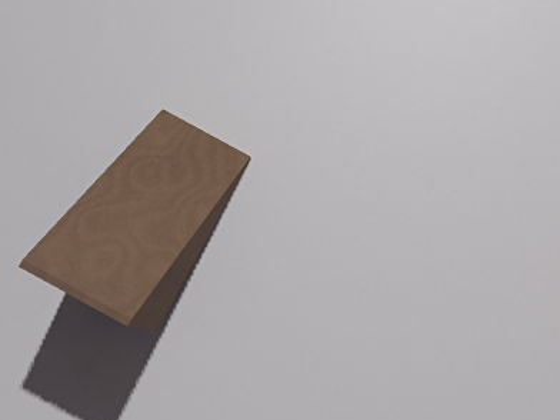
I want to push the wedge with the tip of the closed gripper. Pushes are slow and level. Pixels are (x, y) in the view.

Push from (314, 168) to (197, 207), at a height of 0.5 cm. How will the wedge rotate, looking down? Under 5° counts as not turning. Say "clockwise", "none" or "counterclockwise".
counterclockwise
